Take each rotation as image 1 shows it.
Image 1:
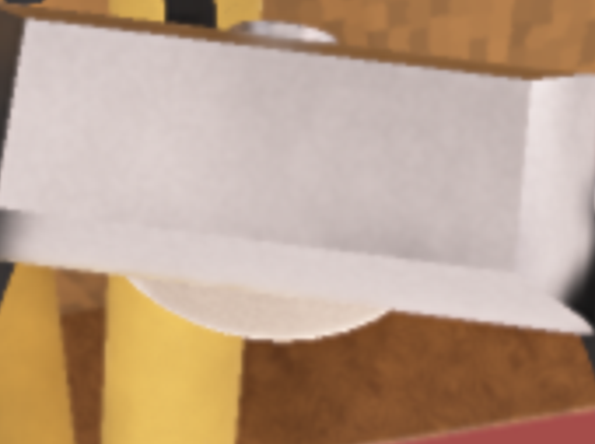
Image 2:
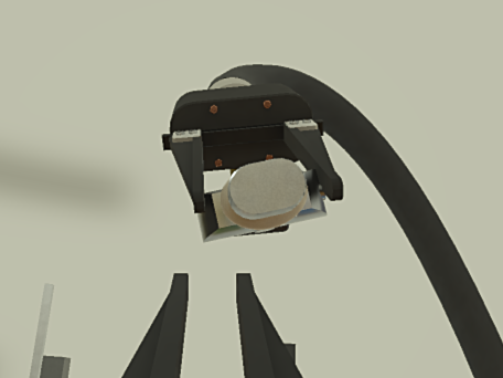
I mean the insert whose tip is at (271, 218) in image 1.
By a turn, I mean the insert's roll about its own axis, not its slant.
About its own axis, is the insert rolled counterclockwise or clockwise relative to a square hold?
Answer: clockwise
